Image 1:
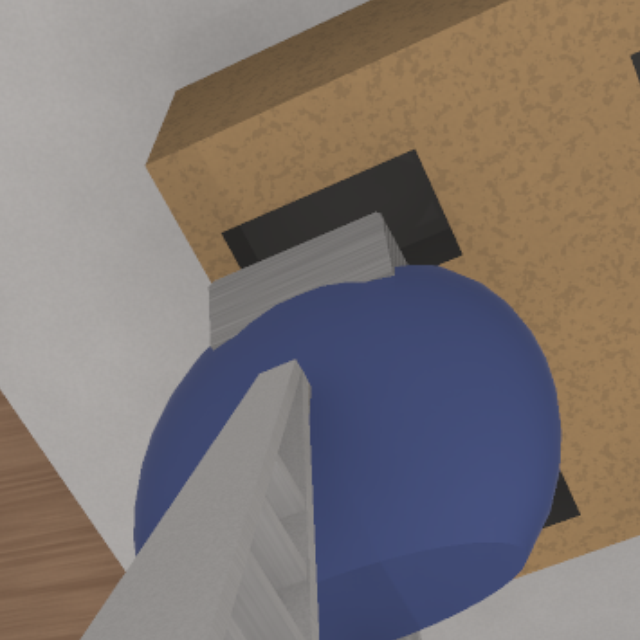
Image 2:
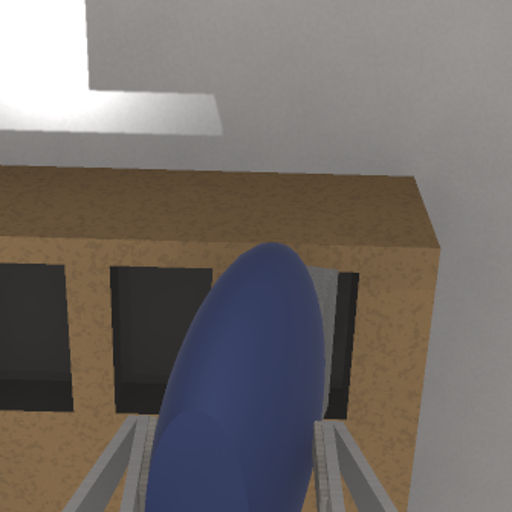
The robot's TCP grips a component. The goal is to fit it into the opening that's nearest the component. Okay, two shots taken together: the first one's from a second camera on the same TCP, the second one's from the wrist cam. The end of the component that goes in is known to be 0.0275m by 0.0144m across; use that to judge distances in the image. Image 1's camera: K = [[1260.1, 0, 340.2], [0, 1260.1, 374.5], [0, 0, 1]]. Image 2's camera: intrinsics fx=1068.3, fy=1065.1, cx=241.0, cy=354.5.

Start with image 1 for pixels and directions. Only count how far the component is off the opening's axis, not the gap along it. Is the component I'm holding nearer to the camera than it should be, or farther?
It's farther than it should be.
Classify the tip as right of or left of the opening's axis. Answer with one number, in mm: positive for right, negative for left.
-4.0
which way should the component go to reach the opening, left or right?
right
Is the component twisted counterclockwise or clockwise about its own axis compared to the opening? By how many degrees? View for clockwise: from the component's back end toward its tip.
0°
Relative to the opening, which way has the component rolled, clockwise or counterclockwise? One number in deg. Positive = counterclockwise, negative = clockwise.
0
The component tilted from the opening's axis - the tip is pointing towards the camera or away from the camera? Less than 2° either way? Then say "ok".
towards
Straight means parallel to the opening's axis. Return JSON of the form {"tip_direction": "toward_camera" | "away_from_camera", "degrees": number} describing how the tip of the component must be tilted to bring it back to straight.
{"tip_direction": "away_from_camera", "degrees": 13}
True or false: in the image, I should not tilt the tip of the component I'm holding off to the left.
True
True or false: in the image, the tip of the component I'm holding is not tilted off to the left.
False
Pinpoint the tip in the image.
(313, 279)
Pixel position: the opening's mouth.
(342, 244)
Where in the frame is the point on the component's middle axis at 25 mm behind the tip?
(328, 395)
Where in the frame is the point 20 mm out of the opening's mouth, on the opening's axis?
(341, 303)
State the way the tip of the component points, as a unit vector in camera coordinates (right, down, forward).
[-0.10, -0.67, 0.73]
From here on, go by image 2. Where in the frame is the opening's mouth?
(303, 347)
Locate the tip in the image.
(295, 330)
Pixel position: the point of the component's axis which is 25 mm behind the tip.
(261, 401)
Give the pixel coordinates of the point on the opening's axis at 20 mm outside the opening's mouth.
(308, 405)
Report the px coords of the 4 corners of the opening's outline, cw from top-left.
(257, 269), (359, 272), (346, 419), (251, 417)
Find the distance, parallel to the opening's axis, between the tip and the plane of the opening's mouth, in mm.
3.8 mm
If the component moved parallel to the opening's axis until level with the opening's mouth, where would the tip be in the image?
(294, 320)
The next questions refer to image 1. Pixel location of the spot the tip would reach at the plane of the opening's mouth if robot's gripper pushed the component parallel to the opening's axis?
(314, 269)
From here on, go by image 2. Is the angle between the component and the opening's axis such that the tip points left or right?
right
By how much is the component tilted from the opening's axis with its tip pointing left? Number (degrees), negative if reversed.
-14
